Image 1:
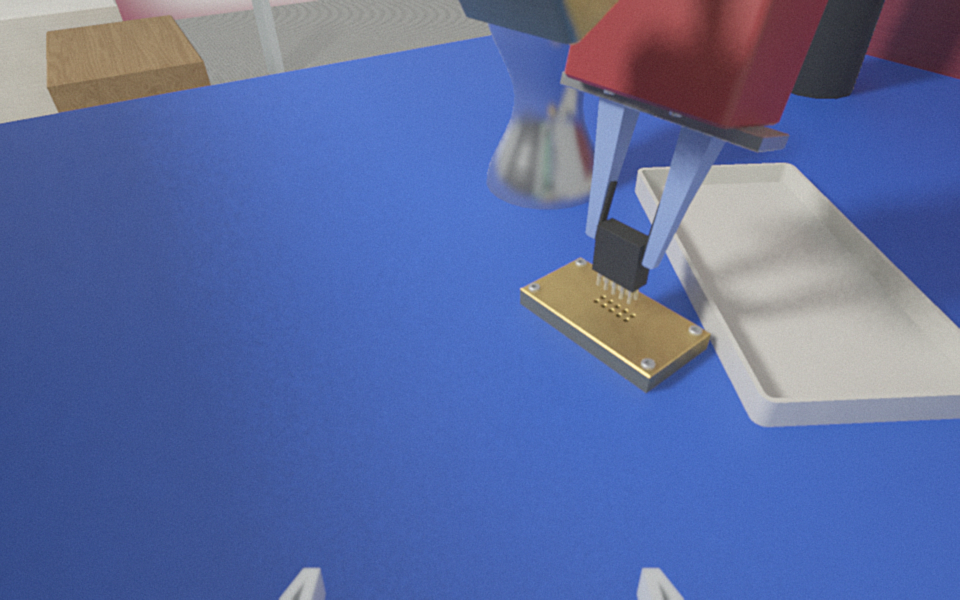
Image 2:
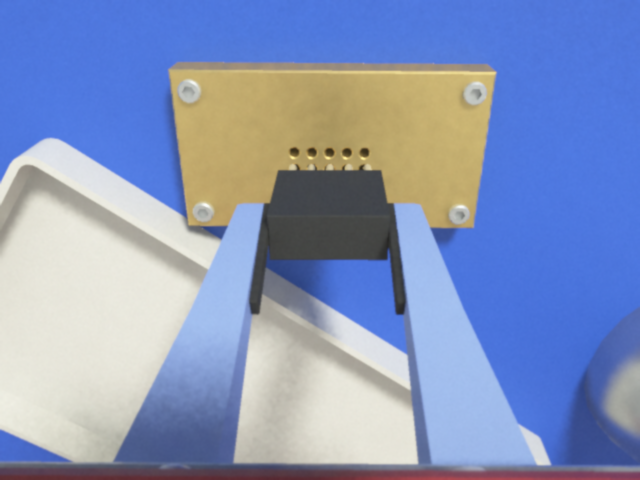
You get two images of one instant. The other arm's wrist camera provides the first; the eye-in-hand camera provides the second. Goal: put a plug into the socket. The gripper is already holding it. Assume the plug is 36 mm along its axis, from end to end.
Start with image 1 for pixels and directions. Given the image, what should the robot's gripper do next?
It's lined up and straight, so guide it straight in.

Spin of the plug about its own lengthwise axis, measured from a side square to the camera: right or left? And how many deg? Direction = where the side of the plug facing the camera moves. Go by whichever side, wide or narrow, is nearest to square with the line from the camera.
35.5° left
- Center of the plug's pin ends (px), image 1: [616, 291]
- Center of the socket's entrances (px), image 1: [614, 308]
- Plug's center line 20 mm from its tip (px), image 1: [621, 259]
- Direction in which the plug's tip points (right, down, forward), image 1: [0.02, 0.79, 0.62]
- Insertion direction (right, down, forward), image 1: [0.02, 0.79, 0.62]
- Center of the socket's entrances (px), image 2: [329, 161]
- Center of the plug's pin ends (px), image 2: [330, 176]
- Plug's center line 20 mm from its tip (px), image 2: [329, 207]
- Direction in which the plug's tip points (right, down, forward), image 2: [0.01, -0.48, 0.87]
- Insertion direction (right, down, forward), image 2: [0.01, -0.48, 0.87]
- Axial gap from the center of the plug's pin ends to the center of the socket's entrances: 11 mm
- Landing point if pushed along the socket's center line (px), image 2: [330, 162]
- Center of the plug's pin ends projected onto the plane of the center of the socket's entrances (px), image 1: [614, 307]
